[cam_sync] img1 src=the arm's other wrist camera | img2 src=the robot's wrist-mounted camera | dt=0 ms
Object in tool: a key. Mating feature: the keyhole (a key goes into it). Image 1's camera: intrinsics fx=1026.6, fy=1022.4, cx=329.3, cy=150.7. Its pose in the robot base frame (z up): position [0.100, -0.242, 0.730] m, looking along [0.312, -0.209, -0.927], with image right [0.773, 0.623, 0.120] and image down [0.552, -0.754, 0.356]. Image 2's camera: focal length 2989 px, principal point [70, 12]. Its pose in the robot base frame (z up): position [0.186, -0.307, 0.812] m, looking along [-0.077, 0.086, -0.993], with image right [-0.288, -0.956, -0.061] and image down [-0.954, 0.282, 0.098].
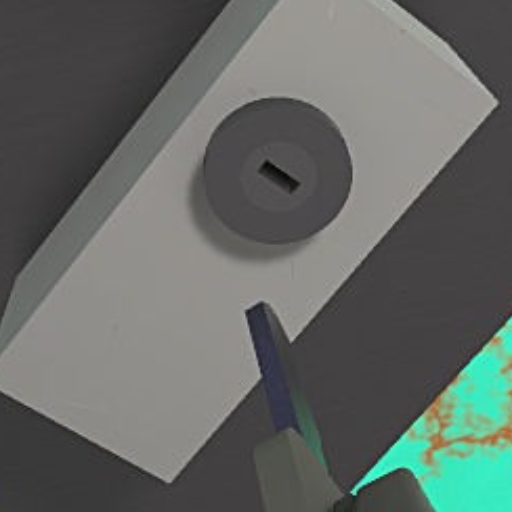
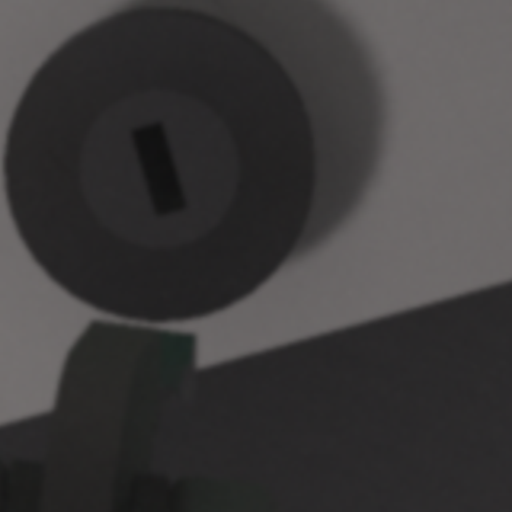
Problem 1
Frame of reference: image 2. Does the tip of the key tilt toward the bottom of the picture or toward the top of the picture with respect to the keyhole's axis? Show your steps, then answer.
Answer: Tip at [176, 376]
30 mm back along its center line: [124, 472]
If it were straight, that would be at [163, 492]
The difference has a component of 18.7 px toward the top of the picture
At about 17.33 px/mm, that's 18.7 / 17.33 = 1.1 mm
Its tail end leans asin(1.1 / 30) = 2° that way, so its tip points toward the bottom of the picture
So: down

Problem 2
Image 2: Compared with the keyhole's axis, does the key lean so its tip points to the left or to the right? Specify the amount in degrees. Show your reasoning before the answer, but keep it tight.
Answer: Tip at [176, 376]
30 mm back along its center line: [124, 472]
If it were straight, that would be at [163, 492]
The difference has a component of 39.0 px to the left
At about 17.68 px/mm, that's 39.0 / 17.68 = 2.2 mm
Its tail end leans asin(2.2 / 30) = 4° that way, so its tip points to the right
So: right, 4°

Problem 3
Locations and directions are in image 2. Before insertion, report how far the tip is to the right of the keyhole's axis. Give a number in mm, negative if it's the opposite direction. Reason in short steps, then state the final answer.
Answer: Tip at [176, 376], keyhole at [158, 169]
Gap along the axis ≈ 53.2 mm
Pushed straight in, it lands at [192, 237]
Its miss has a component of 34.2 px to the right
Scale that way ≈ 11.89 px/mm
Offset = 34.2 / 11.89 = 2.9 mm
So: 2.9

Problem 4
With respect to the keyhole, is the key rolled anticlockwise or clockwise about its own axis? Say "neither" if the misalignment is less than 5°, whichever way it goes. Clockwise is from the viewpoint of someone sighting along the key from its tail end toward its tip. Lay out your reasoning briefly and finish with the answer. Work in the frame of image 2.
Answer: Across its tip, its midline runs from [158, 373] to [195, 378]
Matched to the keyhole, that would run from [159, 380] to [194, 371]
So it's rolled about 23° clockwise
So: clockwise

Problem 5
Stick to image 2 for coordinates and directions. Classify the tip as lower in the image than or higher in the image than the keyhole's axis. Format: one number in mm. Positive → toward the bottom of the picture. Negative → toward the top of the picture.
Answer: 5.8

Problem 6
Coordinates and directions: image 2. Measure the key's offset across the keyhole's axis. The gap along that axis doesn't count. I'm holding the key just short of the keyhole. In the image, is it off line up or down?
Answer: down
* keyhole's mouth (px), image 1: [278, 177]
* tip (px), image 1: [264, 315]
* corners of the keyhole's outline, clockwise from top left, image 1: [266, 159], [300, 183], [291, 195], [256, 171]
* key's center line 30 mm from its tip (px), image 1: [307, 462]
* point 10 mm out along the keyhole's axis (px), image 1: [283, 200]
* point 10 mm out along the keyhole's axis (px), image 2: [155, 187]
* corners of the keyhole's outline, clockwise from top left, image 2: [130, 130], [161, 121], [187, 208], [156, 217]
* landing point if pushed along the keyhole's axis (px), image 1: [246, 162]

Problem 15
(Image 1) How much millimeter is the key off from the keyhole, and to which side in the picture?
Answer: 5.2 mm to the left

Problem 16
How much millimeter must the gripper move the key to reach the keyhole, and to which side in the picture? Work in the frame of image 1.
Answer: 5.2 mm to the right
